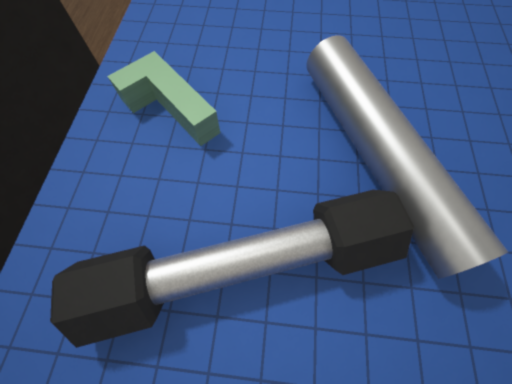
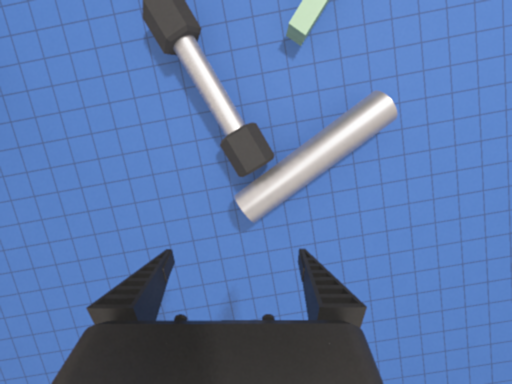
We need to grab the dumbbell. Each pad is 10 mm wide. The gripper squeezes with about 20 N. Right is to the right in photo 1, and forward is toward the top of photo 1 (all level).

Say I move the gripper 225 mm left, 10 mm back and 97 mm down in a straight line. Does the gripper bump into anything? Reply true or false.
false
